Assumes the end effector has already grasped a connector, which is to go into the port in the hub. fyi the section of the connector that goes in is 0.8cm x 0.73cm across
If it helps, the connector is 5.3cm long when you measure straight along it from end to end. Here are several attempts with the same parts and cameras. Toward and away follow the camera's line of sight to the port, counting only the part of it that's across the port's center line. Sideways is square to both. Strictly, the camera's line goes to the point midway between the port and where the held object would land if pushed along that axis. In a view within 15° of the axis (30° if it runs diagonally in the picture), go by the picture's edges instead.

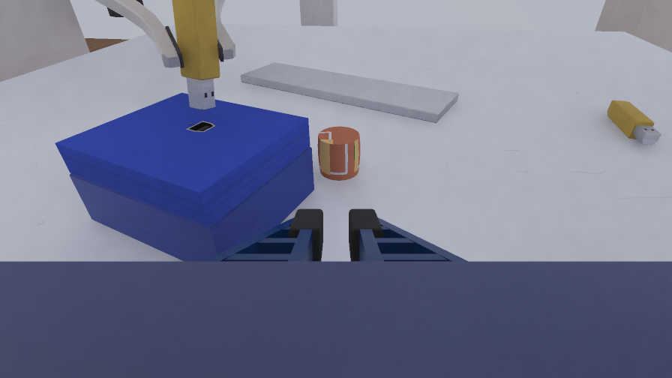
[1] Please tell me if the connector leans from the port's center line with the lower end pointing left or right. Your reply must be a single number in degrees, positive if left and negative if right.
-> 7
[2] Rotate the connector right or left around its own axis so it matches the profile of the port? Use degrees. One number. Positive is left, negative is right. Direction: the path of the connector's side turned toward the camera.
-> -1
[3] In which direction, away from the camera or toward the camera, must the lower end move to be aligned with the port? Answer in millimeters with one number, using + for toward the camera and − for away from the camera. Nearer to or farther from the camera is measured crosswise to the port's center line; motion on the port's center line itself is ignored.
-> -2.9
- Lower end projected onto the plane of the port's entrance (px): [208, 128]

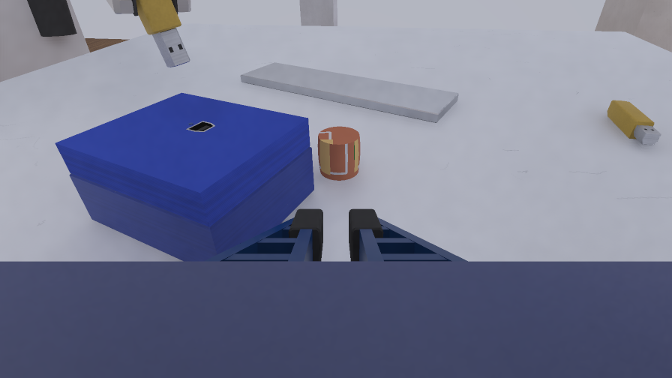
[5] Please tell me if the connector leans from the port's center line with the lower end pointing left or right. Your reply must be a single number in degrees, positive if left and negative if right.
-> -11
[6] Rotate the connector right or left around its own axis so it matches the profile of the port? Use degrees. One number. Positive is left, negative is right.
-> -23
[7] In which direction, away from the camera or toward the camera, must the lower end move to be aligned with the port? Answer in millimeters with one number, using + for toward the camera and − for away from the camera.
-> -2.8
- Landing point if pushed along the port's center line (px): [197, 130]

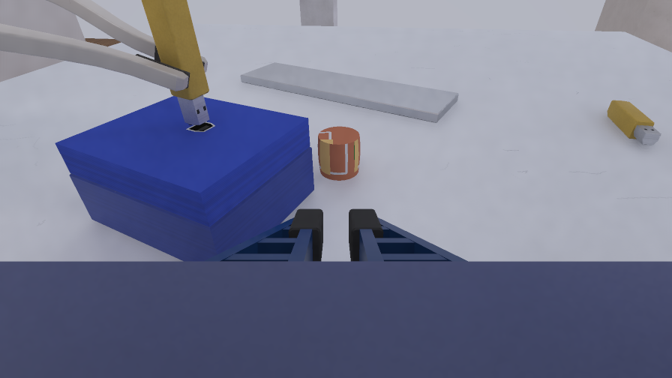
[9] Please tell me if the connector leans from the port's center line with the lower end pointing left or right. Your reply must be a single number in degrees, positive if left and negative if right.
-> -2
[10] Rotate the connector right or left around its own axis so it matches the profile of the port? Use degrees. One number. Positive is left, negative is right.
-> -2
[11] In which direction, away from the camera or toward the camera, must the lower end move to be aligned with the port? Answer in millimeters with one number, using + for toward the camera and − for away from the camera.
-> -1.4
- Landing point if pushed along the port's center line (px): [200, 128]

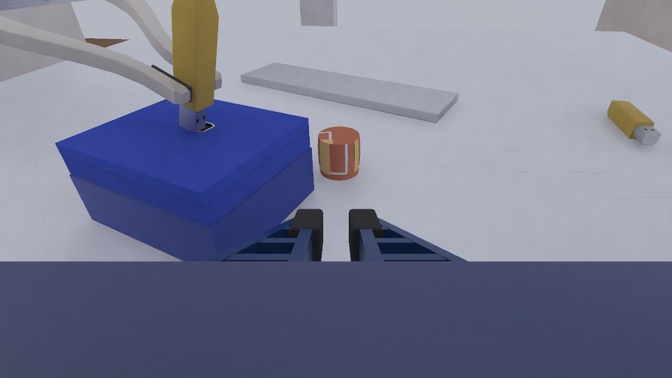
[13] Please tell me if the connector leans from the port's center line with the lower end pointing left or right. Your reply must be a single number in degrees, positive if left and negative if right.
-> 12
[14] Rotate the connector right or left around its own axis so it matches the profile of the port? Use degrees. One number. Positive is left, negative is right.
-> 0
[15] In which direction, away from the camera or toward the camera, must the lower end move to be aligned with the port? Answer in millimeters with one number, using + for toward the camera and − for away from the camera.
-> -2.3
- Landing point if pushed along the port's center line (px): [194, 130]

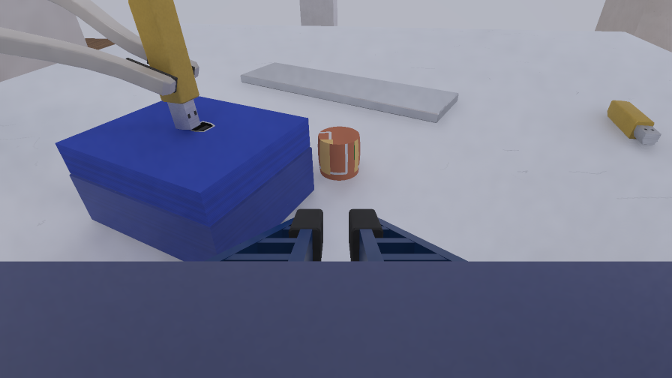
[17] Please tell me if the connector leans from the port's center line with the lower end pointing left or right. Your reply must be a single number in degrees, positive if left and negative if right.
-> -2
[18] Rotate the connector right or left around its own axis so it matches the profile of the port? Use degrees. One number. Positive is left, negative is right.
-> 3
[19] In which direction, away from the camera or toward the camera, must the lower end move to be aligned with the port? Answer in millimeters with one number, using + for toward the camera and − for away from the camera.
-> -0.8
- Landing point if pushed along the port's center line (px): [190, 129]

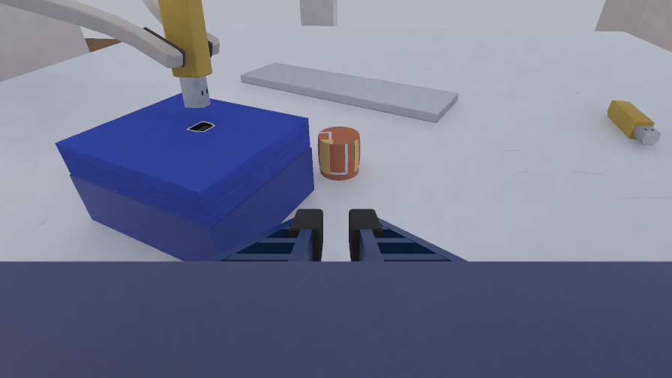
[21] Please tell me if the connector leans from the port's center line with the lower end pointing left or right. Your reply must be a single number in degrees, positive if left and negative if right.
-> 4
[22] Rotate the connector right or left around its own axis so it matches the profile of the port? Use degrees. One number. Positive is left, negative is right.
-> 16
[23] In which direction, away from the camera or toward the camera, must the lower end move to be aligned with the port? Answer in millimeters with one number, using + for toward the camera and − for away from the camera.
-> -4.4
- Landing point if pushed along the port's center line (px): [204, 130]
